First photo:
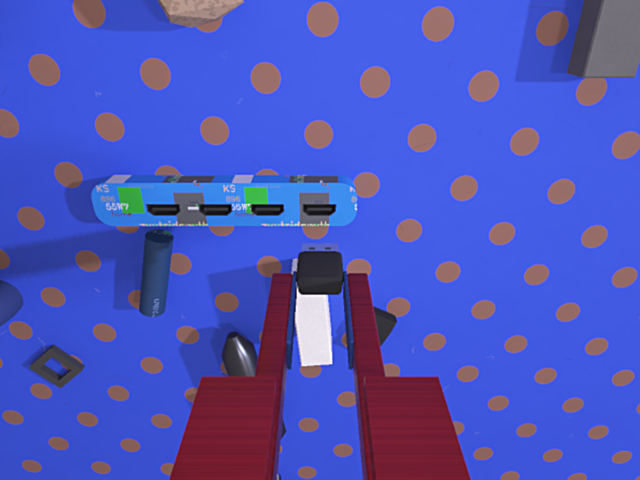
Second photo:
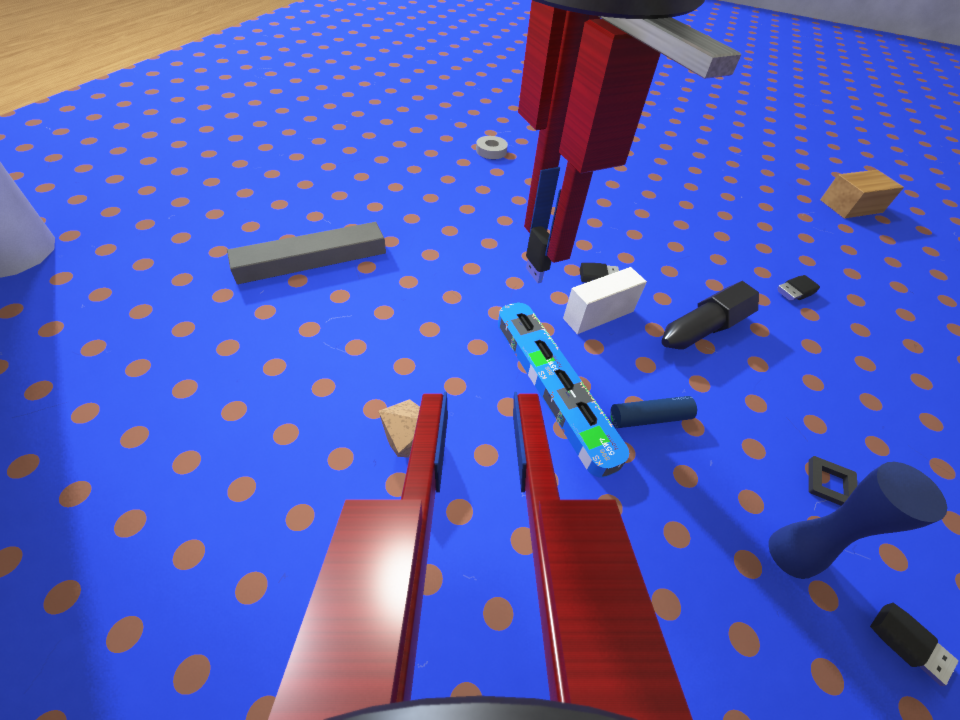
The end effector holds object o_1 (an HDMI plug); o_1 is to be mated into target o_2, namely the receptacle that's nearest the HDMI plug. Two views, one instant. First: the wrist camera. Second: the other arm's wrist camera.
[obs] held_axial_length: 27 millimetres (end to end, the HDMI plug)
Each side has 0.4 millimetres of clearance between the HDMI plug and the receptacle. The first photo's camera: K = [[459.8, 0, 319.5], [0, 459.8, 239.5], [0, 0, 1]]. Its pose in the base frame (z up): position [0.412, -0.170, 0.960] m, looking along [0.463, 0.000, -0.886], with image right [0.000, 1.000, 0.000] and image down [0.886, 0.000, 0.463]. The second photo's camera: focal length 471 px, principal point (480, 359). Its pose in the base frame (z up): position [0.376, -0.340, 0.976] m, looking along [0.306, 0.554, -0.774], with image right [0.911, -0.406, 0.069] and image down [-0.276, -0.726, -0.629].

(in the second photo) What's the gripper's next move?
It's lined up and straight, so push it straight in.
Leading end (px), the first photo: (320, 248)
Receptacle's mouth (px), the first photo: (319, 209)
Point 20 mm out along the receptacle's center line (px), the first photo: (319, 228)
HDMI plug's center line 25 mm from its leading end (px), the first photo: (320, 282)
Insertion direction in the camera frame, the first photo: [0.00, -0.46, 0.89]
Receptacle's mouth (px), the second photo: (525, 321)
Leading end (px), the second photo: (535, 275)
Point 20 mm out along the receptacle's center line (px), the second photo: (530, 298)
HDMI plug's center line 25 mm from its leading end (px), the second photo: (542, 238)
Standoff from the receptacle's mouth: 38 mm
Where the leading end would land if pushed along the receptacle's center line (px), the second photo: (525, 321)
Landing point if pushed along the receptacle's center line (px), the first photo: (320, 209)
